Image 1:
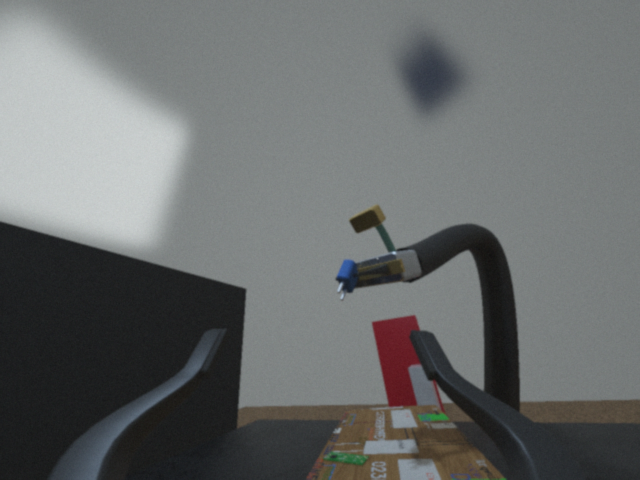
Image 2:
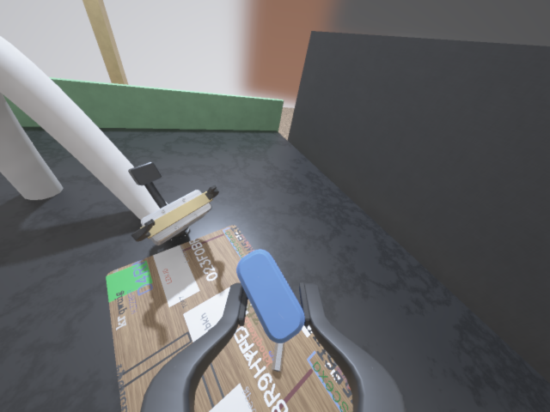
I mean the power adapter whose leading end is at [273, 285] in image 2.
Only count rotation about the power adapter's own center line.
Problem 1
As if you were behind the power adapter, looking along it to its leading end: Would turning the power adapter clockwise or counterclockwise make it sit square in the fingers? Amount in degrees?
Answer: 31.6° clockwise

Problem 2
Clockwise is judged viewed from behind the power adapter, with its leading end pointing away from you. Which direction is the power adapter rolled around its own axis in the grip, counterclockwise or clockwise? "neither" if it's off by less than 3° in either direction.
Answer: Counterclockwise

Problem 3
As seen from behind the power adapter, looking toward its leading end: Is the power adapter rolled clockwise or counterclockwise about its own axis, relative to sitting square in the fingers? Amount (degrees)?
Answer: 31.6° counterclockwise
